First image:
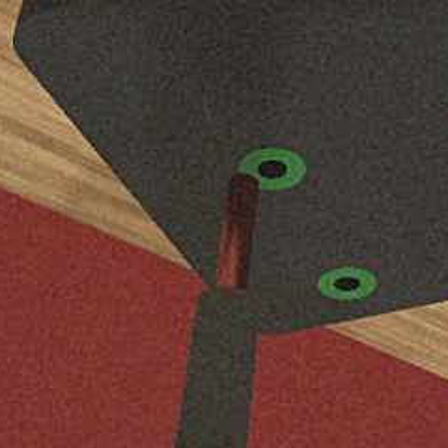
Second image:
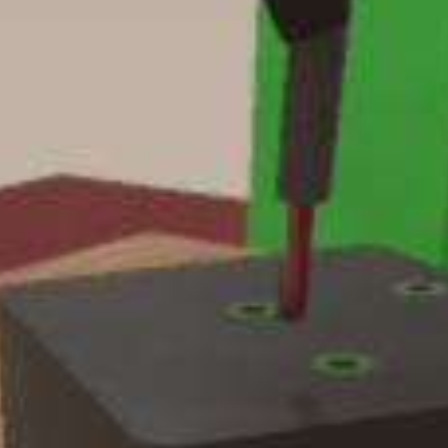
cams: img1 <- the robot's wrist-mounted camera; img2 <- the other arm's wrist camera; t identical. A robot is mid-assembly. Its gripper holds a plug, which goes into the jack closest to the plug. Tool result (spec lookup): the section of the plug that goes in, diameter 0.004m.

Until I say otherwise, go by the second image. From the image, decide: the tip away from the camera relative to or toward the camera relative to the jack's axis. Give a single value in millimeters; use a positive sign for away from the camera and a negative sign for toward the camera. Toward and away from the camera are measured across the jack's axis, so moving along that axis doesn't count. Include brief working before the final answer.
The second image: tip at x=290, y=319, jack at x=343, y=364
The first image: tip at x=244, y=178, jack at x=272, y=169
Let g be the gap along the axis, d the offset away from the second image's camera, and s the offset to the right in the second image
s ≈ -8.2 mm
In the second image it looks 6.2 mm out along the axis: 0.95 g + 0.31 d + 0.01 s = 6.2
In the first image it looks -3.7 mm across the axis (right is positive): 0.99 d - 0.12 s = -3.7
Solving: g = 8.2 mm, d = -4.7 mm
=> -4.7

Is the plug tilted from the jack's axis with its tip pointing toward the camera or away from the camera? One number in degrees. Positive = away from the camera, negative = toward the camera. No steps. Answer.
5

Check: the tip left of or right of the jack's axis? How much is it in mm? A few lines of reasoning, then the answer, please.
Tip at x=290, y=319, jack at x=343, y=364
Gap along the axis ≈ 8.2 mm
Pushed straight in, it lands at x=287, y=372
Its miss has a component of 54.9 px left
Scale that way ≈ 6.68 px/mm
Offset = 54.9 / 6.68 = 8.2 mm
=> left, 8.2 mm

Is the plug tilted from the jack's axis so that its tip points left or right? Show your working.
Tip at x=290, y=319
30 mm back along its center line: x=310, y=106
If it were straight, that would be at x=302, y=103
The difference has a component of 8.6 px right
At about 7.52 px/mm, that's 8.6 / 7.52 = 1.1 mm
Its back end leans asin(1.1 / 30) = 2° that way, so its tip points left
=> left
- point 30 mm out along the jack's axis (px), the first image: x=273, y=367
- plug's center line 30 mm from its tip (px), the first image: x=216, y=402
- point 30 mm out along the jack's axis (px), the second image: x=359, y=159
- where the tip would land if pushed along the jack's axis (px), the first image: x=245, y=130
